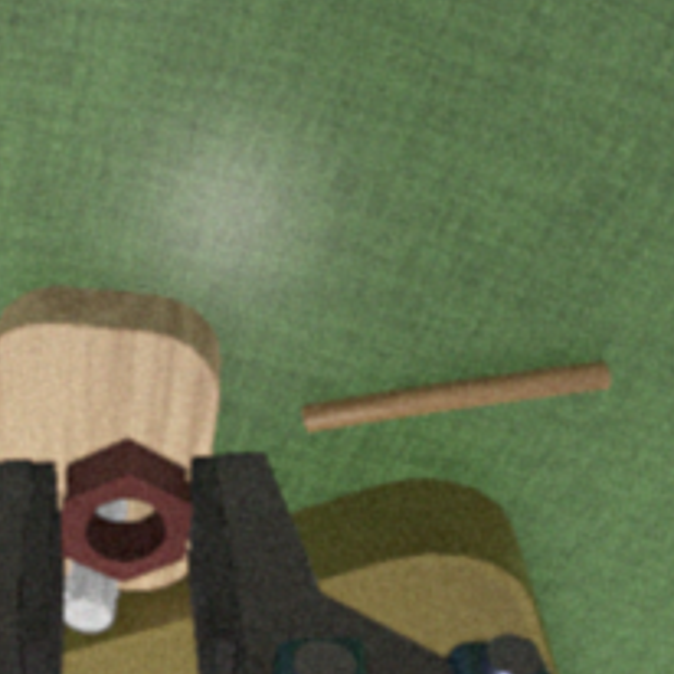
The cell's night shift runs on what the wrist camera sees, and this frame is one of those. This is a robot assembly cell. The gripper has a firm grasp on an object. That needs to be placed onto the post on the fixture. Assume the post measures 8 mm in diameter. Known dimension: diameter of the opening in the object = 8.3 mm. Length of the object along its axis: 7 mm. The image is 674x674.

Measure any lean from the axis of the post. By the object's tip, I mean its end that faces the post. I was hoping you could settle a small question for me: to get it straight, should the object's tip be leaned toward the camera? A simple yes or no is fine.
Yes

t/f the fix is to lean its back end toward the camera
false

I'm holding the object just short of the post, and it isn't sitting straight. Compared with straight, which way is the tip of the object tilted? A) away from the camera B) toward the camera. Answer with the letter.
A

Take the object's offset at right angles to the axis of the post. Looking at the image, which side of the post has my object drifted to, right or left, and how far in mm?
Right, 2 mm

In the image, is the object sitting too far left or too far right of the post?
Right

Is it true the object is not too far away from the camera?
Yes

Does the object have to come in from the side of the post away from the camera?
No

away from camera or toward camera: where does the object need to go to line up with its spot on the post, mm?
away from camera, 41 mm

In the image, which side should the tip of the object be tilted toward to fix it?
Right

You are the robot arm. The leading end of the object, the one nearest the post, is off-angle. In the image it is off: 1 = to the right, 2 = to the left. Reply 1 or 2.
2
